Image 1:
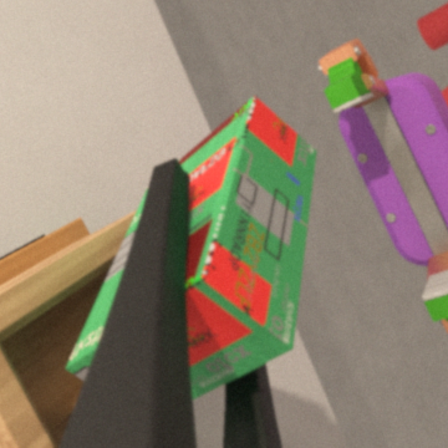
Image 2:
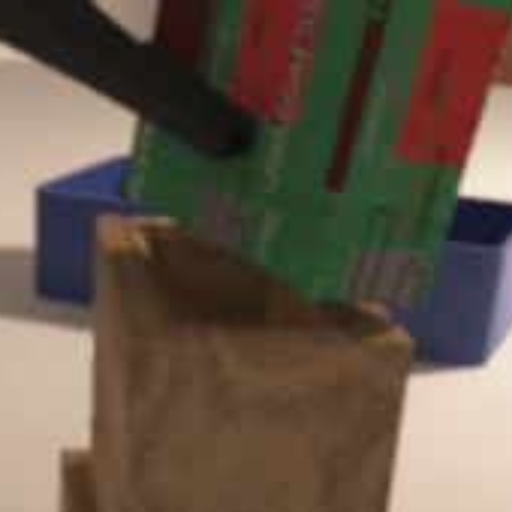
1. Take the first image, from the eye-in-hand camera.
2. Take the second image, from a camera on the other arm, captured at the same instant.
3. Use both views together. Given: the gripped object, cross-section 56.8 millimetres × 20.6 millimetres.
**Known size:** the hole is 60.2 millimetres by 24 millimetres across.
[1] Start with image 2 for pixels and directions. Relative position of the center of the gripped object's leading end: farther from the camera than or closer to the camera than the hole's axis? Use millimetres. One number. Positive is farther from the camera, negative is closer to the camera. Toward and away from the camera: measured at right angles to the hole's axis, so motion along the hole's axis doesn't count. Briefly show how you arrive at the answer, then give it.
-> Image 2: leading end at [262, 246], hole at [233, 270]
Image 1: leading end at [146, 290], hole at [128, 318]
Let g be the gap along the axis, d the offset away from image 2's camera, and s the offset to the right in image 2
s ≈ 4.4 mm
In image 2 it looks 4.0 mm out along the axis: 0.97 g + 0.24 d = 4.0
In image 1 it looks 5.9 mm out along the axis: 0.69 g - 0.72 d - 0.04 s = 5.9
Solving: g = 5.0 mm, d = -3.6 mm
=> -3.6

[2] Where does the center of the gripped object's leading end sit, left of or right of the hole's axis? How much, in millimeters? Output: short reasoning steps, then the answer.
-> Leading end at [262, 246], hole at [233, 270]
Gap along the axis ≈ 5.0 mm
Pushed straight in, it lands at [260, 278]
Its miss has a component of 27.3 px right
Scale that way ≈ 6.17 px/mm
Offset = 27.3 / 6.17 = 4.4 mm
=> right, 4.4 mm

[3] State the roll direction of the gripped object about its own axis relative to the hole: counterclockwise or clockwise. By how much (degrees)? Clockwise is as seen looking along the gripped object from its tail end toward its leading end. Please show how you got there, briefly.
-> Across its leading end, its midline runs from [211, 242] to [311, 249]
Matched to the hole, that would run from [203, 235] to [321, 257]
So it's rolled about 24° counterclockwise
=> counterclockwise, 24 degrees

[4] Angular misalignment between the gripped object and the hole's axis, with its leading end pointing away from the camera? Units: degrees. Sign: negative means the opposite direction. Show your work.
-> If it were straight, the gripped object would be seen about 77° from end-on
It's seen about 79° from end-on
Its tail end leans 79 - 77 = 2° farther from the camera, so its leading end points closer to the camera
=> -2
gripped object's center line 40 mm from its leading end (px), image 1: [264, 206]
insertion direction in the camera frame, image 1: [-0.72, 0.40, 0.56]
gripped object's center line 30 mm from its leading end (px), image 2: [312, 39]
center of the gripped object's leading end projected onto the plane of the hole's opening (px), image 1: [131, 296]

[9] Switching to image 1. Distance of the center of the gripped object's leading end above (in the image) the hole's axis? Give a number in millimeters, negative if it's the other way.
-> 4.6

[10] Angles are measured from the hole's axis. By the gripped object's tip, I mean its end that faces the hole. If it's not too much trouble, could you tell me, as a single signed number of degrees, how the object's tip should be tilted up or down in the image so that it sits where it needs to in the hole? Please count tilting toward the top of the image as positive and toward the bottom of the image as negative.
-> +9°

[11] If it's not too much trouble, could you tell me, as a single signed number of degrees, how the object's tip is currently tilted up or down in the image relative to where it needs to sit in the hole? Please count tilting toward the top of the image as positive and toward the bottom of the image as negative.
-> -9°
